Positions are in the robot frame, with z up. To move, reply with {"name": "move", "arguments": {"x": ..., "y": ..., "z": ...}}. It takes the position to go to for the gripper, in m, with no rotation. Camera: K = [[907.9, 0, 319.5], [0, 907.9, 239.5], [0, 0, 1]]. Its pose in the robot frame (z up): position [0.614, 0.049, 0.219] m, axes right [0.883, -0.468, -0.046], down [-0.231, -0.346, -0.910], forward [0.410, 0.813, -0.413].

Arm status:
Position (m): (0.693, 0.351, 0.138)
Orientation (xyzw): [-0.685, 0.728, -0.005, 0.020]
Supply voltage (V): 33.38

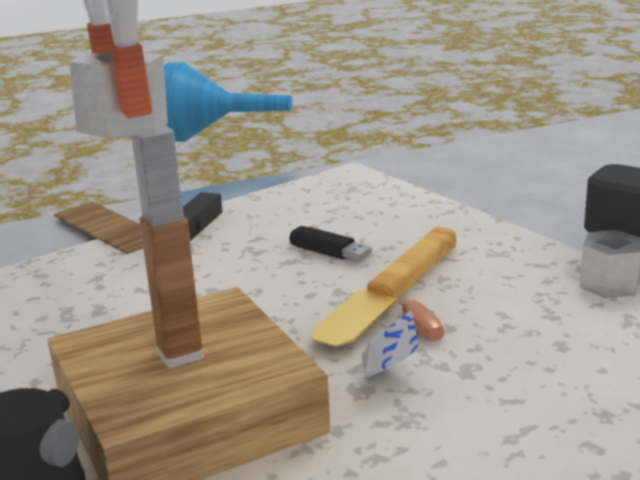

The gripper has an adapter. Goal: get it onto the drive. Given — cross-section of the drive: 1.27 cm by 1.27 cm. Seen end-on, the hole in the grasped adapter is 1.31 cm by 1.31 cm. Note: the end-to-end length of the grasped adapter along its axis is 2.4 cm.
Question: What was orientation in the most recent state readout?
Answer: [-0.685, 0.728, -0.005, 0.020]

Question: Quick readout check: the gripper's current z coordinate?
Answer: 0.138

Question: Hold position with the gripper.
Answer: {"name": "move", "arguments": {"x": 0.693, "y": 0.351, "z": 0.138}}
